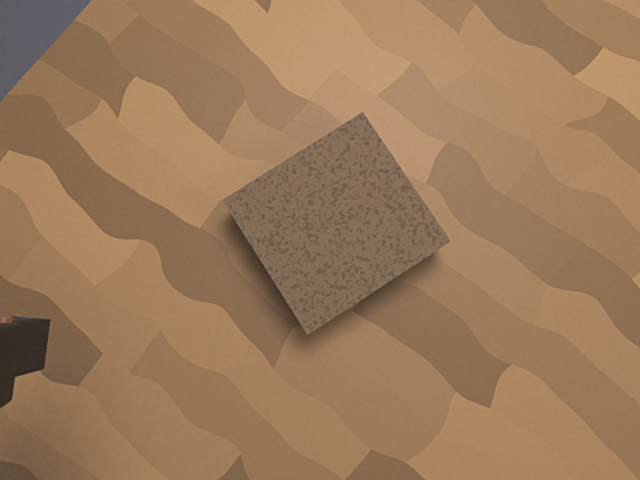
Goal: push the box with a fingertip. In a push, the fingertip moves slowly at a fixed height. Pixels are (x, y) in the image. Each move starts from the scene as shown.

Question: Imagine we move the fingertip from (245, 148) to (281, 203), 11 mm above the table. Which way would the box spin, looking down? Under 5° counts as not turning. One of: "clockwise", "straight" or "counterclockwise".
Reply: counterclockwise

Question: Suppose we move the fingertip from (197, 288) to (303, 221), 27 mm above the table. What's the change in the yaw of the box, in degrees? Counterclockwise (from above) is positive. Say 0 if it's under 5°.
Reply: -15

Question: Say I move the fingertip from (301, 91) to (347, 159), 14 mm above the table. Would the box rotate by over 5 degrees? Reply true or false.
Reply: true

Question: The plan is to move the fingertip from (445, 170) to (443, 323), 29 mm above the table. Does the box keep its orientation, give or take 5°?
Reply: No

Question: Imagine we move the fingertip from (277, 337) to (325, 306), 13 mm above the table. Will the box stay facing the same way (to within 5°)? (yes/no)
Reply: no

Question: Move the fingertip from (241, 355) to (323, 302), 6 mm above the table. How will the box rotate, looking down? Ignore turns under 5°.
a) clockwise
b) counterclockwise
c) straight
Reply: b

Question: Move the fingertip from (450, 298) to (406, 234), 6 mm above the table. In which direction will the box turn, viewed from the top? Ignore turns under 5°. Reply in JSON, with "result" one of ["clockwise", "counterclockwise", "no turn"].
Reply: {"result": "counterclockwise"}

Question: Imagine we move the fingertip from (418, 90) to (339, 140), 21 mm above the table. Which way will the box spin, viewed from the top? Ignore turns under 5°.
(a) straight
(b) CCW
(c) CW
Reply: b

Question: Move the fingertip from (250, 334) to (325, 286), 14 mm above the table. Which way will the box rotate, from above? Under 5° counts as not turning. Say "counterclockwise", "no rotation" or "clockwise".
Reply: counterclockwise

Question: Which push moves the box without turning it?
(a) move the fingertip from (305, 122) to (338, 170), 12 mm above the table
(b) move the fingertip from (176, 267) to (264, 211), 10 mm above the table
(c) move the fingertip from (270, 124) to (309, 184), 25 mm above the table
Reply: (c)
